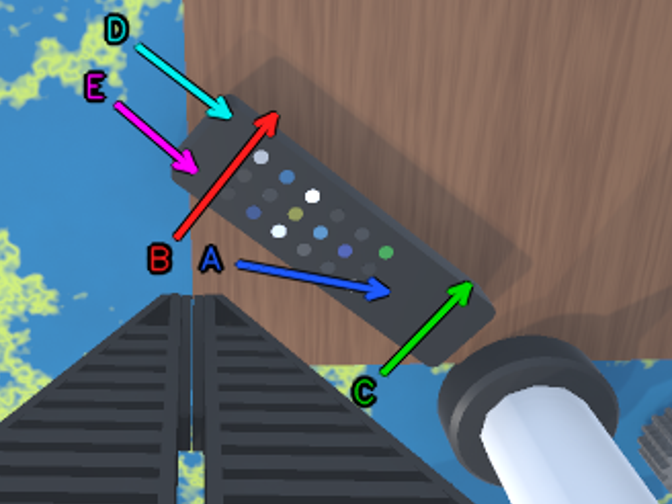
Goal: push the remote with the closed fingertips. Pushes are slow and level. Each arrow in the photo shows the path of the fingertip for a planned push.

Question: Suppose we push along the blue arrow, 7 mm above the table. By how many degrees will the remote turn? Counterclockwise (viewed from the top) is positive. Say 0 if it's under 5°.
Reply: 13
